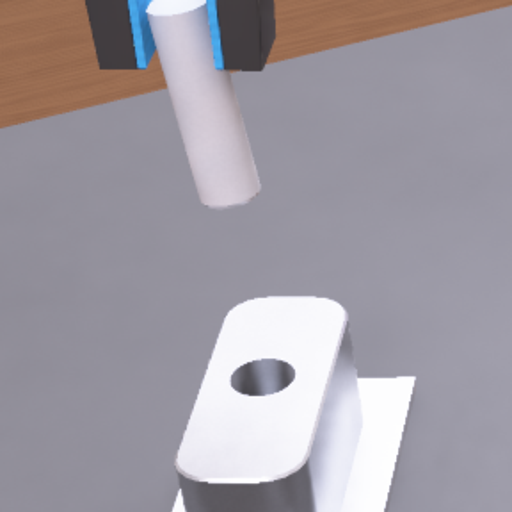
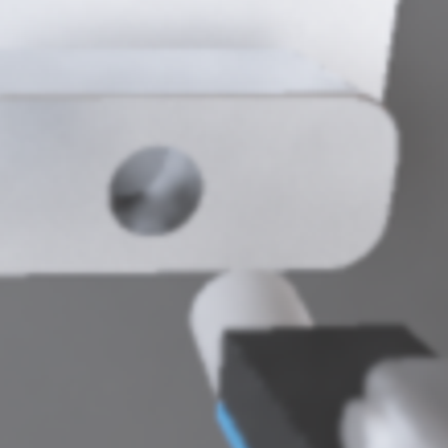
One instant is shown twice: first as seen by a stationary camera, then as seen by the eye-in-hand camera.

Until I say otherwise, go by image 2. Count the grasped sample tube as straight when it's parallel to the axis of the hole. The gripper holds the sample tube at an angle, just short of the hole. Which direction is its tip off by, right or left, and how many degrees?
Right, 5.5 degrees
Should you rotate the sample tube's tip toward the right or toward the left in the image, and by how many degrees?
Toward the left, 5.5°
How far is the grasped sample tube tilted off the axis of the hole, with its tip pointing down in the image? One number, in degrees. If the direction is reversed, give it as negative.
-6.5
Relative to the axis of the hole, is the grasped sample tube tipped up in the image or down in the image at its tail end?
down
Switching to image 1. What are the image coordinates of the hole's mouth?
[262, 377]
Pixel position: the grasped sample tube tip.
[231, 196]
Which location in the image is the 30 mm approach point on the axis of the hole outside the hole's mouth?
[242, 264]
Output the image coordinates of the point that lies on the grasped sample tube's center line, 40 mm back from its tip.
[182, 20]
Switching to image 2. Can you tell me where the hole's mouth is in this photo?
[155, 191]
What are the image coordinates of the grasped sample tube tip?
[243, 311]
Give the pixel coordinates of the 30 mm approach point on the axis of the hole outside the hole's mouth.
[215, 262]
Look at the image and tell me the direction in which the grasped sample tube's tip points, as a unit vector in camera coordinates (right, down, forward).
[0.01, -0.47, 0.88]
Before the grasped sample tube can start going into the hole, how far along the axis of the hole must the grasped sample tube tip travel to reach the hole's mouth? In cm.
4.63 cm
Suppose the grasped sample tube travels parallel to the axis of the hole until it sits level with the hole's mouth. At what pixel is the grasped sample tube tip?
[145, 192]
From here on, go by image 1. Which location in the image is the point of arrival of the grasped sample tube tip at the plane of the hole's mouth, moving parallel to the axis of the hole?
[263, 373]
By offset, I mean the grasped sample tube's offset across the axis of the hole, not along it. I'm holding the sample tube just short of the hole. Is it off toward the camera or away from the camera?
It's off away from the camera.
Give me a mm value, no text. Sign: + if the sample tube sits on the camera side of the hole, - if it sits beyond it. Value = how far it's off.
-1.5
